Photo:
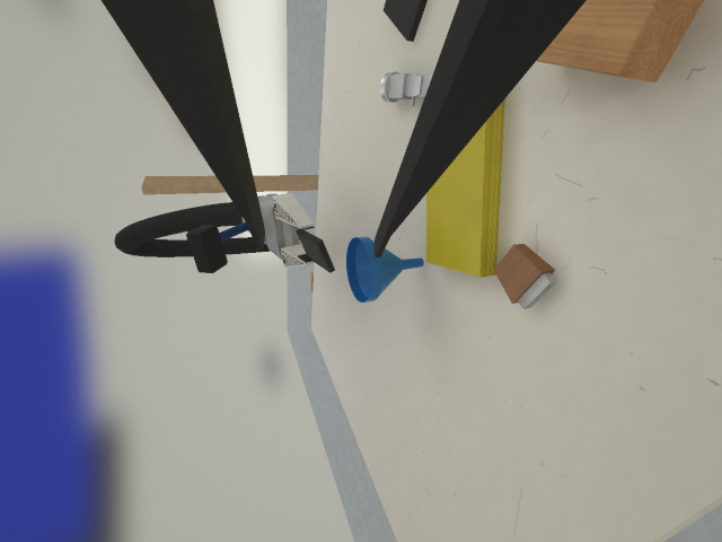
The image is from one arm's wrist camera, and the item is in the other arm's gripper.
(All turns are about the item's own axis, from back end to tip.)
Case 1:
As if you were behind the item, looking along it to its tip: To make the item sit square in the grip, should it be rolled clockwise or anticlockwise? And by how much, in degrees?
17° anticlockwise

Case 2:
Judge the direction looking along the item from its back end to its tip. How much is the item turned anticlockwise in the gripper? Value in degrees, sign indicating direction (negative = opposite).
-17

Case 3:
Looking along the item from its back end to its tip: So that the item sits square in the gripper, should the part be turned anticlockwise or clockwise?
Anticlockwise
